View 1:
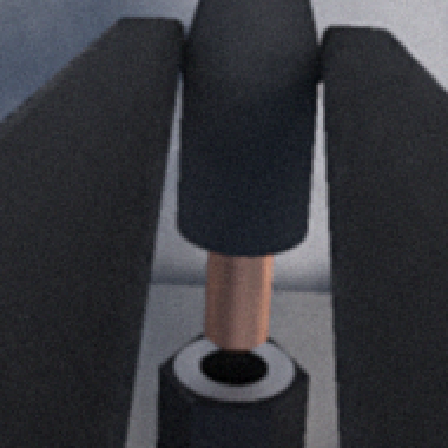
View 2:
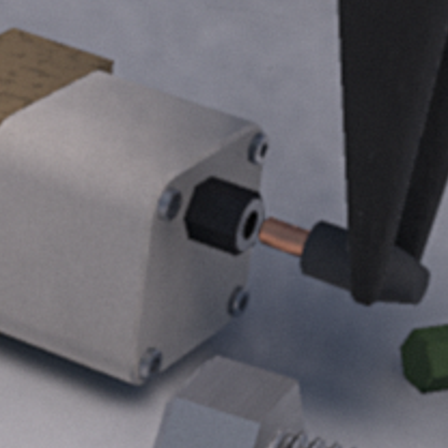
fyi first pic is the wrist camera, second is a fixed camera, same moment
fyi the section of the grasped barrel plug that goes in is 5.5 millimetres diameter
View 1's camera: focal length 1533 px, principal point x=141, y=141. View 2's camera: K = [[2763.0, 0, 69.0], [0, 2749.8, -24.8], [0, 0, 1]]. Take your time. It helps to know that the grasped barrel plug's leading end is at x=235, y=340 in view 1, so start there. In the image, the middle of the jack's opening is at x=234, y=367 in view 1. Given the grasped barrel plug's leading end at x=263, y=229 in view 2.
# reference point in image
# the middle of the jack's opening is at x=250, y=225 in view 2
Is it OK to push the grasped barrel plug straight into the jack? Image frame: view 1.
Yes. It's lined up and straight, so push it straight in.
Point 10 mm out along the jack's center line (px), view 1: x=239, y=265
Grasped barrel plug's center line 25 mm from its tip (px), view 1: x=251, y=67
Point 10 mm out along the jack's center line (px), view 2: x=296, y=241
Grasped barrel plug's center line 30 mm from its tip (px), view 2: x=404, y=280
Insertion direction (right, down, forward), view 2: [-0.84, -0.27, 0.47]
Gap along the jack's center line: 3 mm
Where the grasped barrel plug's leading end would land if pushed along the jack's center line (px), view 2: x=250, y=224
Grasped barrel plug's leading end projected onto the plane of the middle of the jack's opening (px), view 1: x=233, y=368
